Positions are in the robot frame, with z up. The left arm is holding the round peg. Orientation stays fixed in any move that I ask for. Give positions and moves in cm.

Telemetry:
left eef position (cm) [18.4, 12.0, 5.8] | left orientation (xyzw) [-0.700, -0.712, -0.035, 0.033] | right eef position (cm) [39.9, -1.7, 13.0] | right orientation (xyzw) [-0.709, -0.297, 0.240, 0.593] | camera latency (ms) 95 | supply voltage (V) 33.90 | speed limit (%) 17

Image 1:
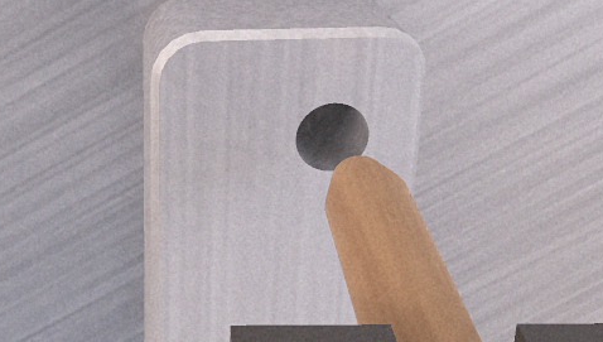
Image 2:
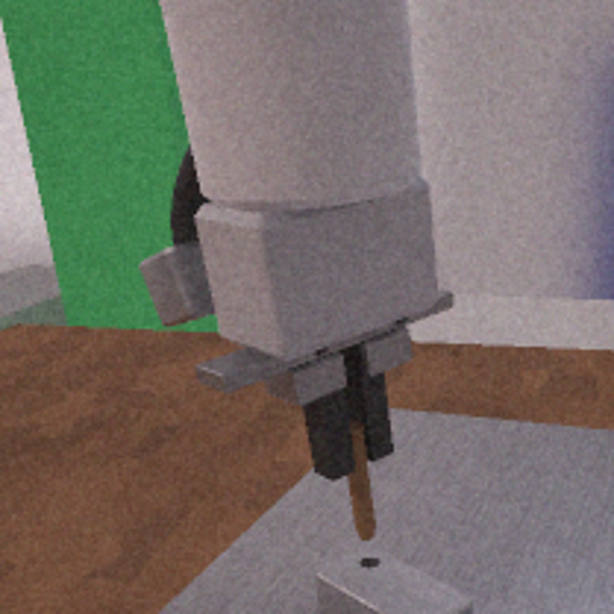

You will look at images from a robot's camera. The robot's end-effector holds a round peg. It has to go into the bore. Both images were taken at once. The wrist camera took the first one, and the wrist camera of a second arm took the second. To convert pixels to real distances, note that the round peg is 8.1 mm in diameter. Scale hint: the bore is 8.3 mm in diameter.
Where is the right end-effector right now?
[39.9, -1.7, 13.0]

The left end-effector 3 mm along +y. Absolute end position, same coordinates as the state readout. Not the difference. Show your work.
Now at [18.4, 12.0, 5.8]
Move by [0.0, 0.3, 0.0]
x: 18.4 + 0.0 = 18.4
y: 12.0 + 0.3 = 12.3
z: 5.8 + 0.0 = 5.8
Final answer: [18.4, 12.3, 5.8]
